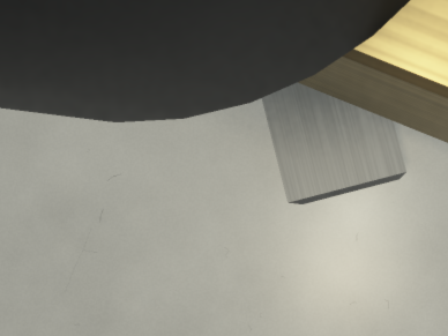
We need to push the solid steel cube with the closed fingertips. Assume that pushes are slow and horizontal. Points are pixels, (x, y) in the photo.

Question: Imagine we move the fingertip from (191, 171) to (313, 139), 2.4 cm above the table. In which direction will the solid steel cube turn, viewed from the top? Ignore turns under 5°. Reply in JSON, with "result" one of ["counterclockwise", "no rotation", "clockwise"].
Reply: {"result": "no rotation"}
